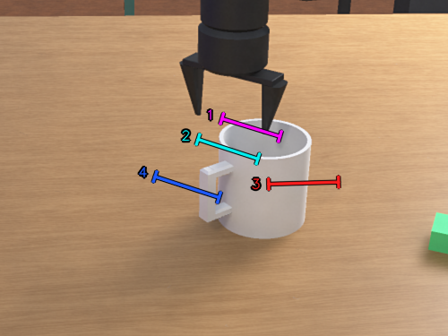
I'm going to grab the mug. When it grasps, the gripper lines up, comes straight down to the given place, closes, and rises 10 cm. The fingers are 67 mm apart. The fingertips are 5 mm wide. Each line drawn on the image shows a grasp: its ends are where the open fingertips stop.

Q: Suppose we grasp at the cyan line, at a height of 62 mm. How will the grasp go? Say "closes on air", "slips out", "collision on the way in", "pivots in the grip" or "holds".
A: holds
